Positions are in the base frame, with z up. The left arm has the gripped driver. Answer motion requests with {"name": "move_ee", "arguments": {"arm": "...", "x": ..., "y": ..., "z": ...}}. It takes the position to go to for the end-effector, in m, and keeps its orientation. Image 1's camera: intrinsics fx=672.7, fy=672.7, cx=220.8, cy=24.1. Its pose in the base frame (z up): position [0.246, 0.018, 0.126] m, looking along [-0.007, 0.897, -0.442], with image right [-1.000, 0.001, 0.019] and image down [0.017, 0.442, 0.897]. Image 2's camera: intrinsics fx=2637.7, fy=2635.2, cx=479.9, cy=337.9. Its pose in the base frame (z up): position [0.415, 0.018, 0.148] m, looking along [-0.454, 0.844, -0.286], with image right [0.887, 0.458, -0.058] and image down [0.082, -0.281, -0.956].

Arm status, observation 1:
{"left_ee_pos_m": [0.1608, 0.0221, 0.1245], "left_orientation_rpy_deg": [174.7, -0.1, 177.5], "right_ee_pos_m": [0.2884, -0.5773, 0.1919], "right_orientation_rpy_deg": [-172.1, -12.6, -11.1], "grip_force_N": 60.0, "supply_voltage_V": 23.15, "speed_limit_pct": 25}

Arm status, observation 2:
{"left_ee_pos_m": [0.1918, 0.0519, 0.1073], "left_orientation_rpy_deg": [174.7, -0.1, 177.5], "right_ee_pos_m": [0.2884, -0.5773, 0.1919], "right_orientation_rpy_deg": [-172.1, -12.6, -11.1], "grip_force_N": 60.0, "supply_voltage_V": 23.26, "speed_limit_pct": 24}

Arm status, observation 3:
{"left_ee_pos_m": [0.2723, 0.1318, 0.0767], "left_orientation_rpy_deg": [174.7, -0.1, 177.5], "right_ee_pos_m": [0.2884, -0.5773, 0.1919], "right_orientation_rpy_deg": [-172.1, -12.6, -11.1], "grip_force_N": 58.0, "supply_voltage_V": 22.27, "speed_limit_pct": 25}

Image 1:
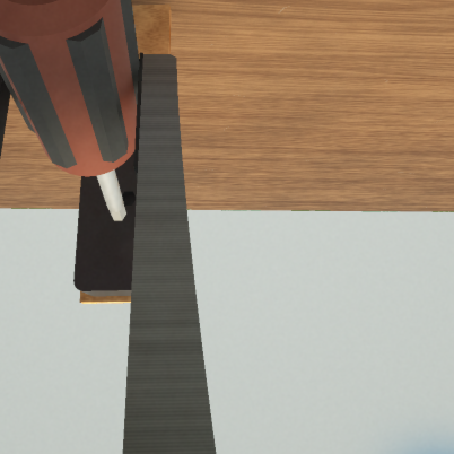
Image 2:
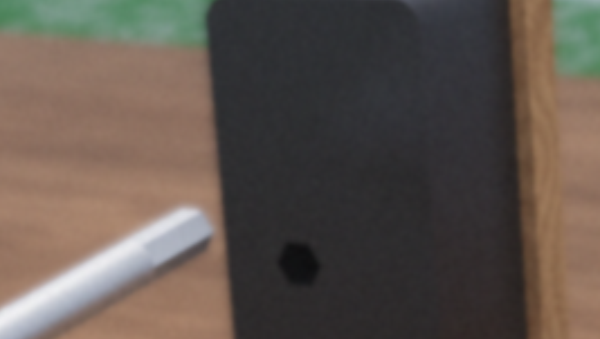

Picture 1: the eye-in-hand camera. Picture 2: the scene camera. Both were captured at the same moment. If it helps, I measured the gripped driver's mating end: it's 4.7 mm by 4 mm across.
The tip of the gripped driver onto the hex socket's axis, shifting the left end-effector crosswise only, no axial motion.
{"name": "move_ee", "arguments": {"arm": "left", "x": 0.2722, "y": 0.1318, "z": 0.0683}}
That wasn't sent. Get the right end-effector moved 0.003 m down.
{"name": "move_ee", "arguments": {"arm": "right", "x": 0.2884, "y": -0.5773, "z": 0.1889}}
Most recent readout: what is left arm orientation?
[174.7, -0.1, 177.5]
